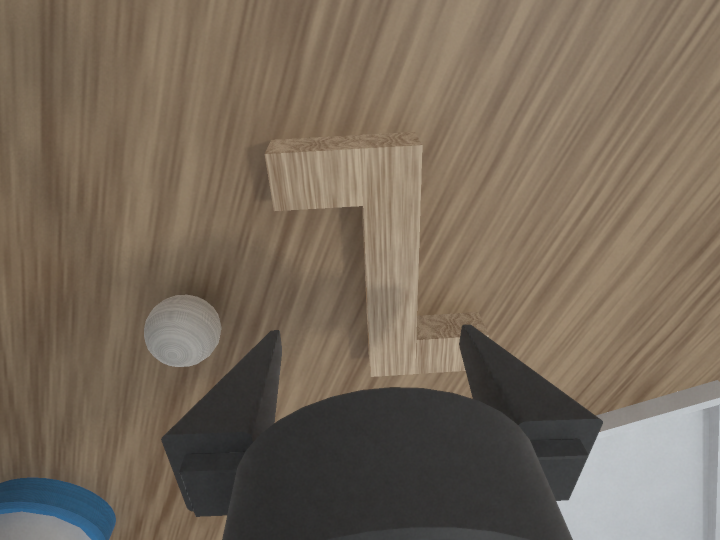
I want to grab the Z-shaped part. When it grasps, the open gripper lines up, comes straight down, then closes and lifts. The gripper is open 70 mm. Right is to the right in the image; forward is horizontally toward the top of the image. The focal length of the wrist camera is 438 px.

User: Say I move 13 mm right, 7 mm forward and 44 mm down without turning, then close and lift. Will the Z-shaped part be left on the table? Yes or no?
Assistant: No
